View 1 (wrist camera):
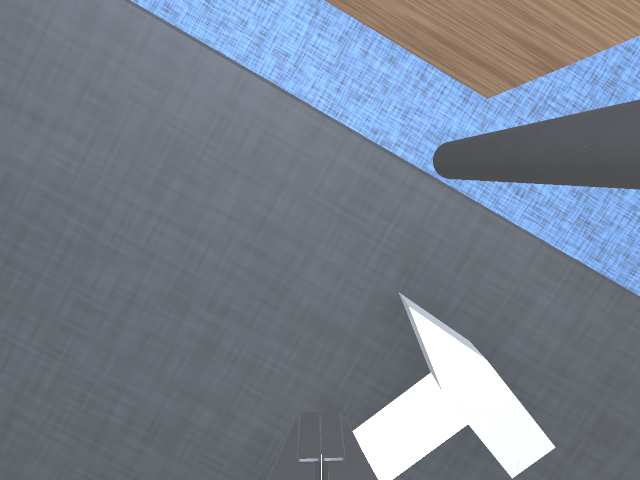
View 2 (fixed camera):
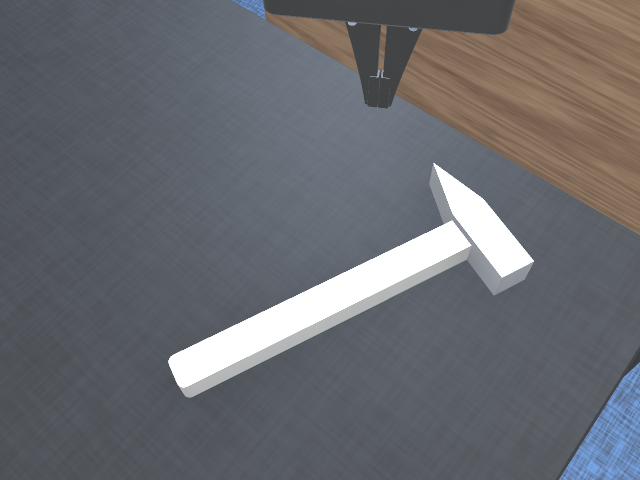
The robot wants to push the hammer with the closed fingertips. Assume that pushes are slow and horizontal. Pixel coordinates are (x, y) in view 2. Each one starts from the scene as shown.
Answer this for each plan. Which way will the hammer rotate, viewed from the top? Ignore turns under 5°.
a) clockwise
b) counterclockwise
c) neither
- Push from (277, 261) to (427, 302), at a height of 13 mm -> b
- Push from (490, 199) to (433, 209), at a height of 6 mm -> b
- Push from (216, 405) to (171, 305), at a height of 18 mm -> a
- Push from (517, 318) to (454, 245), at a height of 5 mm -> c
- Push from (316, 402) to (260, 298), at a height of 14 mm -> a
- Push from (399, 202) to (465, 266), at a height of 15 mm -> b
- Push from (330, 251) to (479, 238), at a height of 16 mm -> b
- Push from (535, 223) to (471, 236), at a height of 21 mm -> c
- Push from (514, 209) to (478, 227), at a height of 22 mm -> c
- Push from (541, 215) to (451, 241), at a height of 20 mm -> c
